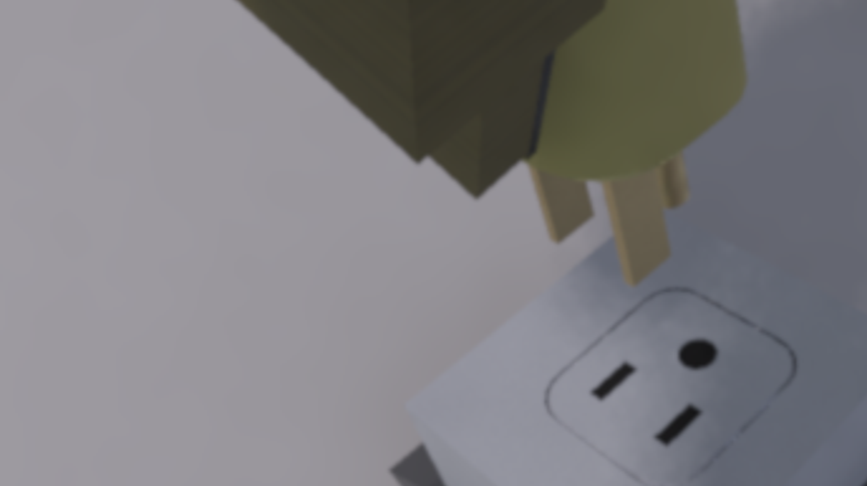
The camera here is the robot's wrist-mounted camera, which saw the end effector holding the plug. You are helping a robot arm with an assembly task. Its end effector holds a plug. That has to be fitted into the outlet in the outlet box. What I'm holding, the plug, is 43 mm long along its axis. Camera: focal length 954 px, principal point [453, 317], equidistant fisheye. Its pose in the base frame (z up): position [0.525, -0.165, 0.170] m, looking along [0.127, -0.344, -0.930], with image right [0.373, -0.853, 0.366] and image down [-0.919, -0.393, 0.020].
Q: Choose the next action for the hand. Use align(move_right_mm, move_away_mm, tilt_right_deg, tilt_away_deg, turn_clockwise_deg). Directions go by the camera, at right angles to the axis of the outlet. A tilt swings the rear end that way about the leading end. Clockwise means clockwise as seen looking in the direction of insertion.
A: align(0.1, -0.3, 0, 0, 0)

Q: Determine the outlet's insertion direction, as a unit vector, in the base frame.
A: [-0.43, -0.74, -0.51]

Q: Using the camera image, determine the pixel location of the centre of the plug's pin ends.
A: [639, 225]

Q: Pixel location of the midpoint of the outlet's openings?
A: [670, 379]

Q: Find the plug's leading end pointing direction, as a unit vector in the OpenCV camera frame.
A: [0.29, 0.68, 0.67]

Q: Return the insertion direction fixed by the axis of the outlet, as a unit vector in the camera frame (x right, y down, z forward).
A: [0.28, 0.68, 0.68]

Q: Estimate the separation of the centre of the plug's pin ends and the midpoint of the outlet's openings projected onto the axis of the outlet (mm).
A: 28.8 mm

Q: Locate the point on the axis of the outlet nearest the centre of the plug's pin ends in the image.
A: [640, 226]

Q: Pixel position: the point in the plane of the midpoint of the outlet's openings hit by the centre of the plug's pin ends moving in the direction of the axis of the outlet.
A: [669, 378]

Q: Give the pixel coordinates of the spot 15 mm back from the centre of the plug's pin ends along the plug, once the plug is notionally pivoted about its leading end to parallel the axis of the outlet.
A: [617, 124]

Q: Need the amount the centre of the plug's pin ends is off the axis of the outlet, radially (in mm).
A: 0.3 mm
